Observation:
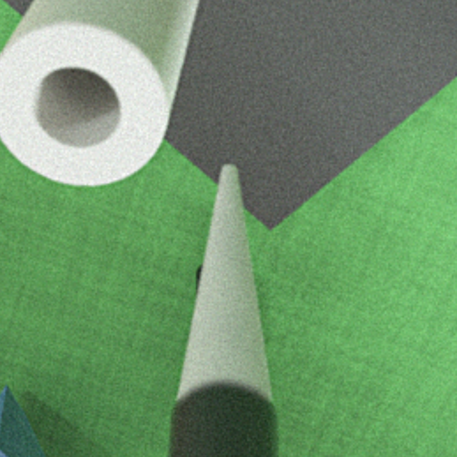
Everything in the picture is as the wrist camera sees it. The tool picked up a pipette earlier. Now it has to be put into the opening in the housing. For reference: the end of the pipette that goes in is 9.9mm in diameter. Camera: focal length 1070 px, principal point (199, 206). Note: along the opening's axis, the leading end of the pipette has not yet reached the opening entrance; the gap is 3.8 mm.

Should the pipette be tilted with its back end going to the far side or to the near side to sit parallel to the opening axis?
near side

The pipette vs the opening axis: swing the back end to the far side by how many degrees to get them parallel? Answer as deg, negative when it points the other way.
-7.2

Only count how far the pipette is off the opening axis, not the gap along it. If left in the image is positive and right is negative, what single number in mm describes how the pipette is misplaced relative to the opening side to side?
-21.6 mm

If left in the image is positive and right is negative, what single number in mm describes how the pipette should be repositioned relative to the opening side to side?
+21.6 mm

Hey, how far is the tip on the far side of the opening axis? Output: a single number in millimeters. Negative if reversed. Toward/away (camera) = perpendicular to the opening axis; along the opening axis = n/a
0.9

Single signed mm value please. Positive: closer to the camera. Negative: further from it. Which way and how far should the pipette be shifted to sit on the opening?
0.9

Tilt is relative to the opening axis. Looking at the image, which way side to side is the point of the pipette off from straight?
Left

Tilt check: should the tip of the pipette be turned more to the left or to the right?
right
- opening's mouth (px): (76, 107)
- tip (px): (229, 170)
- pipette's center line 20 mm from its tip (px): (227, 275)
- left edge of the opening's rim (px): (32, 95)
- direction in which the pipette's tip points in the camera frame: [0.03, -0.64, 0.77]
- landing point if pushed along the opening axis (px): (231, 156)
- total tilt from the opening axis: 8.9 deg
